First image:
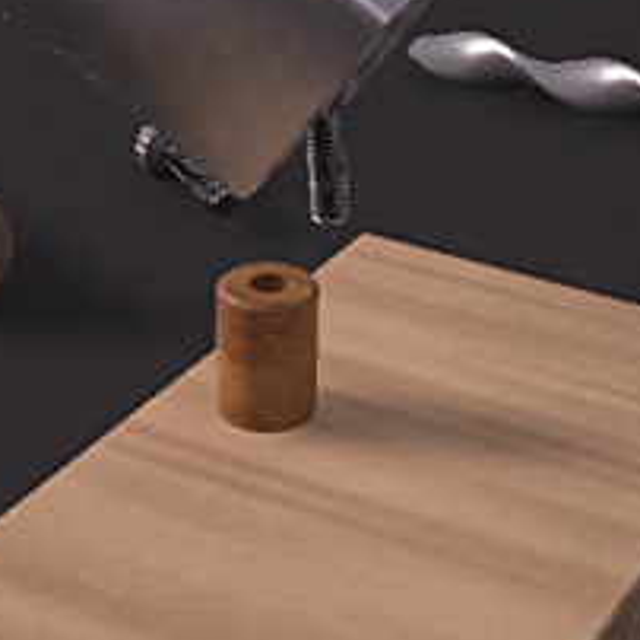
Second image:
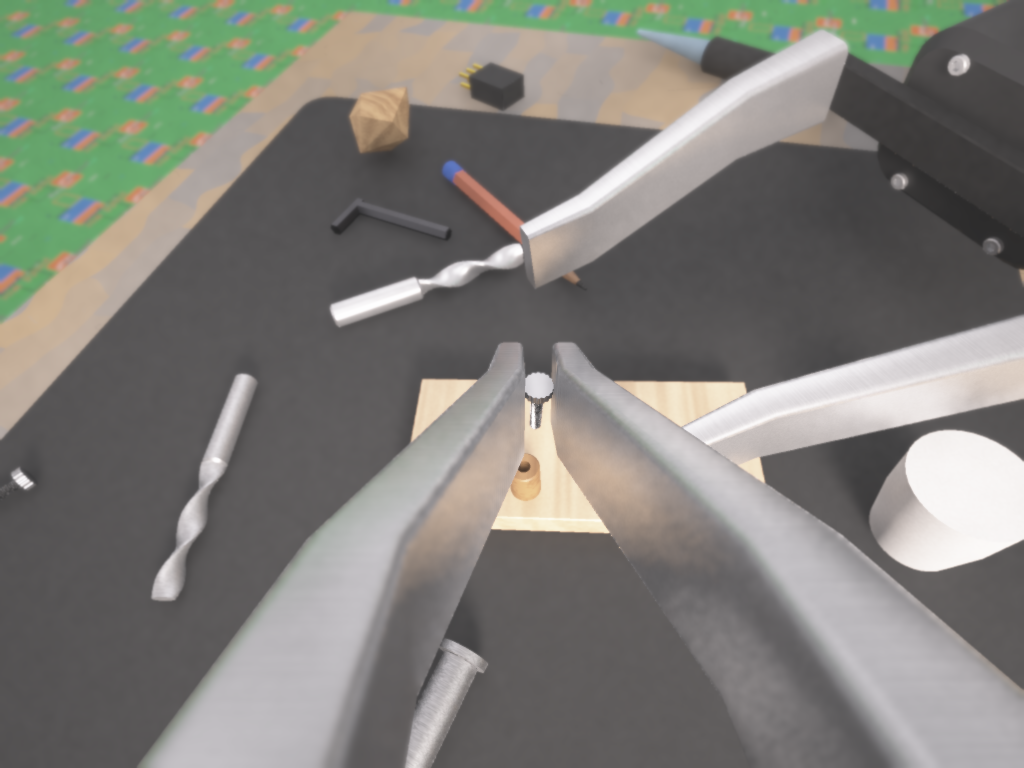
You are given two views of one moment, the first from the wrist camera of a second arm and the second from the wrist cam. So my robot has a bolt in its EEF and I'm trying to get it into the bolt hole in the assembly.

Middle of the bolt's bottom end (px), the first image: (329, 215)
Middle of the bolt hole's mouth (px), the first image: (268, 283)
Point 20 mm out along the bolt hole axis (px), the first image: (272, 55)
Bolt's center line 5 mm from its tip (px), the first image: (327, 158)
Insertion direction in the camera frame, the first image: [-0.02, 0.91, 0.41]
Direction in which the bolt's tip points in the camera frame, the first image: [0.04, 0.89, 0.45]
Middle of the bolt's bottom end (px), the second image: (535, 424)
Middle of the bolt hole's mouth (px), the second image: (523, 466)
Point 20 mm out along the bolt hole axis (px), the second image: (519, 425)
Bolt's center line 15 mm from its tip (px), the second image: (537, 391)
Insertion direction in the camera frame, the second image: [0.07, 0.58, 0.81]
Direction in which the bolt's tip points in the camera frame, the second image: [0.00, 0.55, 0.83]
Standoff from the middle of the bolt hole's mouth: 9.2 mm
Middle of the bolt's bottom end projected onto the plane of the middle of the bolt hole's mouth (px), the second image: (536, 442)
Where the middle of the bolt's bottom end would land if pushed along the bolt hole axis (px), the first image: (326, 320)
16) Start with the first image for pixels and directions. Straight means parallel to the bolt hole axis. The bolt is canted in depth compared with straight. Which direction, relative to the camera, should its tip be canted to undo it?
Toward the camera
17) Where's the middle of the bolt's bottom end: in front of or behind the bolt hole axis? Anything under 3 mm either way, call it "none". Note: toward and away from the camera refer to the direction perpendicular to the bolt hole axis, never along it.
In front
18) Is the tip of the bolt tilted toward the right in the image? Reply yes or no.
yes
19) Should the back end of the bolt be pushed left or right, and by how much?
Right, 3°
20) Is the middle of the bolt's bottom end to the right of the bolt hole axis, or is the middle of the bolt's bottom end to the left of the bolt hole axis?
Right
